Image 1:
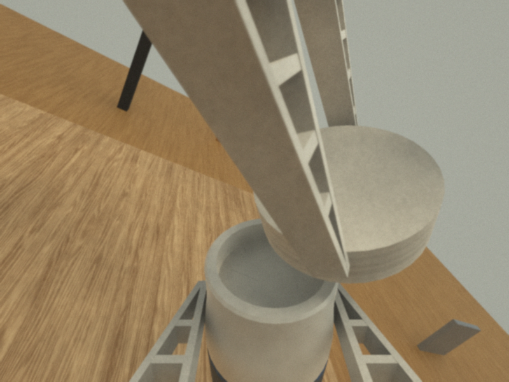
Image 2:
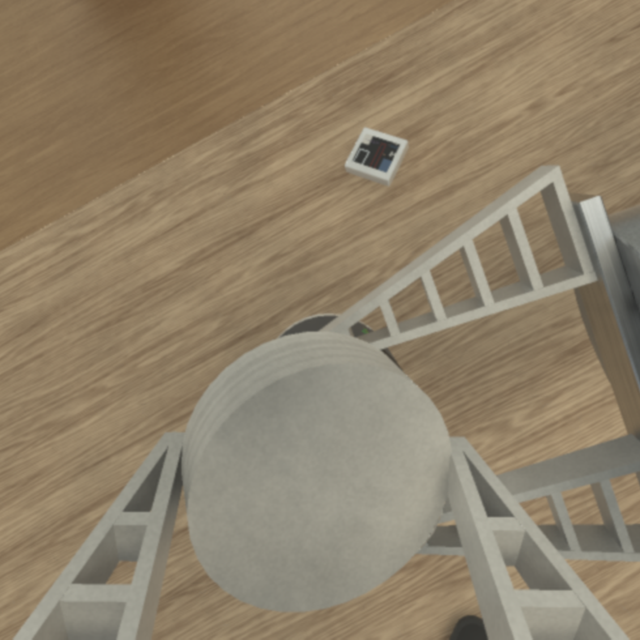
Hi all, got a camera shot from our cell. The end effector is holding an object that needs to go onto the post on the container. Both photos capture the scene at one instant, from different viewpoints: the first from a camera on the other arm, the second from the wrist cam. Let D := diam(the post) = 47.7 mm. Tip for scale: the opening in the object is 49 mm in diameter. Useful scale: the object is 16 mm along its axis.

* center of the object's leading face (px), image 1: (340,209)
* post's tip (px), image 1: (271,258)
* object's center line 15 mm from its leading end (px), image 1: (339,177)
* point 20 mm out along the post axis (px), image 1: (273,214)
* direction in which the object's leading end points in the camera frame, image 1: [0.22, 0.71, 0.66]
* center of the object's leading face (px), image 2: (304,446)
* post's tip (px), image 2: (353,490)
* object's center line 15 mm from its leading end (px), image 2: (326,489)
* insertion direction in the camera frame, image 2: [-0.01, -0.07, 1.00]
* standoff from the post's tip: 18.0 mm
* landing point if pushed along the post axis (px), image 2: (302,414)
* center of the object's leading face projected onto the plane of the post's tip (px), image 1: (331,248)
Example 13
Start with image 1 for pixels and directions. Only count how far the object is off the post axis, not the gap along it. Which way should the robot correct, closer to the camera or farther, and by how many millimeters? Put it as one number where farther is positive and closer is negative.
-10.6 mm
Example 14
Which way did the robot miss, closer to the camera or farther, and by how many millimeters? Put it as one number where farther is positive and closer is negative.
+10.6 mm
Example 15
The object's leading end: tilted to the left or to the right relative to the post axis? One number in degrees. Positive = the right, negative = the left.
9.8
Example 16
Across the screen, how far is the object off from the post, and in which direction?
20.9 mm to the right
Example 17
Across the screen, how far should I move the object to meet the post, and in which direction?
20.9 mm to the left
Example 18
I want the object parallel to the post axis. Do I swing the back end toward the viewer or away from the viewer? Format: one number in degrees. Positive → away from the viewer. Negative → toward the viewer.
13.8
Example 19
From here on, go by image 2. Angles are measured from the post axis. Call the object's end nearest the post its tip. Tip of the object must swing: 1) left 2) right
2
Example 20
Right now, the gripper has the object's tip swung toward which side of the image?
Left
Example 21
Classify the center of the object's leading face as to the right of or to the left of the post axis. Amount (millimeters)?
left, 9.6 mm
